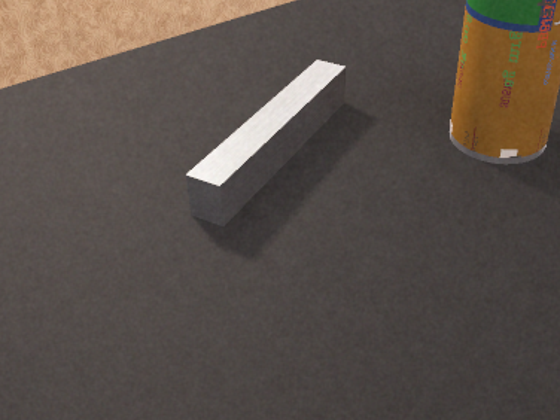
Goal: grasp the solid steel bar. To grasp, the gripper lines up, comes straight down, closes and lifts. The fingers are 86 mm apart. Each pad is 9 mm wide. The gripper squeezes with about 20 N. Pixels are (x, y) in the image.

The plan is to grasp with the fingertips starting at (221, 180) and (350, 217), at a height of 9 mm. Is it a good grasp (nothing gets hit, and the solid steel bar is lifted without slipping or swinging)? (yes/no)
no
